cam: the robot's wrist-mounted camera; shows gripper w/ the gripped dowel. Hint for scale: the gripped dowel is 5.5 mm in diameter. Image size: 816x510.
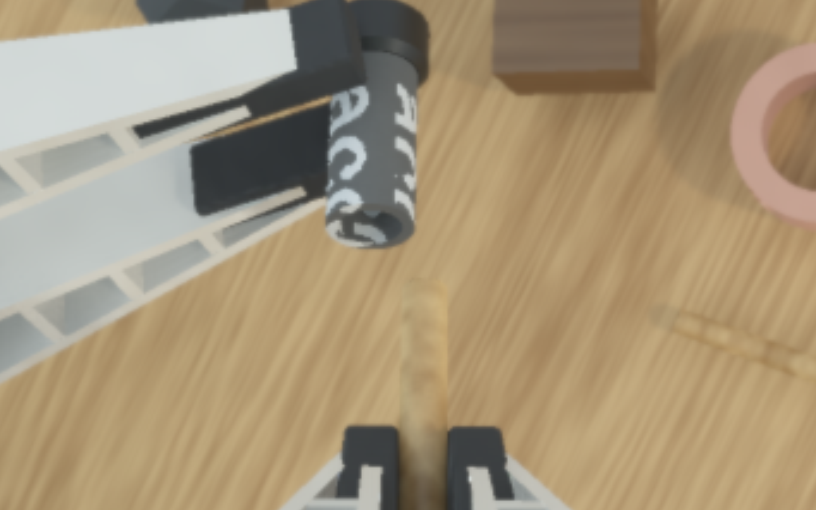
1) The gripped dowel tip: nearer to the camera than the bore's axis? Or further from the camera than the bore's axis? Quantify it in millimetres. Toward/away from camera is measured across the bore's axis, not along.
Further, 6 mm
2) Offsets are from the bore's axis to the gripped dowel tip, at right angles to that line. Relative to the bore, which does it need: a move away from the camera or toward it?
toward
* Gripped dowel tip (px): (424, 287)
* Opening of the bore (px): (370, 227)
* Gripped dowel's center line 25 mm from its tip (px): (422, 486)
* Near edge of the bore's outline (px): (370, 210)
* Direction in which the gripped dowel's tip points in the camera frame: [-0.01, -0.85, 0.53]
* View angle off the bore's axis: 59.1°
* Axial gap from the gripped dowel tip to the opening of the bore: 5 mm
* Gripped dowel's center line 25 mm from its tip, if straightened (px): (422, 486)
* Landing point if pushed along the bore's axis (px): (425, 251)
